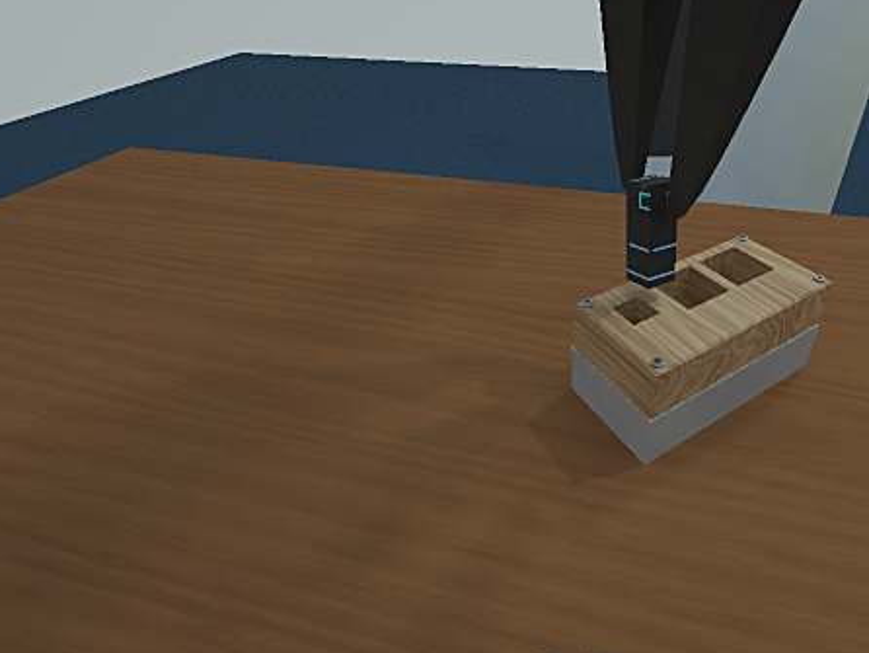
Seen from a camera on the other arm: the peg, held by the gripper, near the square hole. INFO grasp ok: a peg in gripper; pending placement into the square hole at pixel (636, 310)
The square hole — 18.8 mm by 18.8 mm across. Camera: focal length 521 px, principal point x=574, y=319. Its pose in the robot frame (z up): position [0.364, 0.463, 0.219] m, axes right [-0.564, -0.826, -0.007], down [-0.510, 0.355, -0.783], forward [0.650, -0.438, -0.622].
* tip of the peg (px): x=650, y=279
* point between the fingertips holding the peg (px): x=652, y=203
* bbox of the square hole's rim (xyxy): [611, 296, 660, 325]
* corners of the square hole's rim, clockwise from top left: x=611, y=307, x=638, y=296, x=660, y=313, x=633, y=325
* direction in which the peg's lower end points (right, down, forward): [0.05, 0.89, 0.44]
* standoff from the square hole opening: 10.2 mm
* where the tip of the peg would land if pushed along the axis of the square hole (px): x=649, y=294

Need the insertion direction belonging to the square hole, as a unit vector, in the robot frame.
[0.00, 0.00, -1.00]

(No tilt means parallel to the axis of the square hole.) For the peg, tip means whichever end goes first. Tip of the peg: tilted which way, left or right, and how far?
4° to the right

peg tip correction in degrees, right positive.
-4

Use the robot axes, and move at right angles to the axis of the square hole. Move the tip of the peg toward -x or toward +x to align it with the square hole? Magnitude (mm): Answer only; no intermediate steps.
-x, 6.9 mm

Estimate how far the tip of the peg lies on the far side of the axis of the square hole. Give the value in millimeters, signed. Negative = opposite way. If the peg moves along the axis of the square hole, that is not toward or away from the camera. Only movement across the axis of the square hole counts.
15.4

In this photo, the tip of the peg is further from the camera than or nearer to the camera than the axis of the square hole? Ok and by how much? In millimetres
further, 15.4 mm

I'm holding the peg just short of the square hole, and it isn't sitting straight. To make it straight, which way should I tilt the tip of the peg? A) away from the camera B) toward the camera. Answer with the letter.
A

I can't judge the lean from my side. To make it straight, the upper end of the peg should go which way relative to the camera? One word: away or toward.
toward

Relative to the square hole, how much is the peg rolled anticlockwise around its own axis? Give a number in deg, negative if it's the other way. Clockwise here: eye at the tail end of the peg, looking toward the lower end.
-1

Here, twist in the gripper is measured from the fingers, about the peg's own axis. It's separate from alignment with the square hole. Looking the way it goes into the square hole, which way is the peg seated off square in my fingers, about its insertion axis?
Clockwise

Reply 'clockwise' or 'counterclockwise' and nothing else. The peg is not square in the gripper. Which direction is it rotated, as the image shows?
clockwise
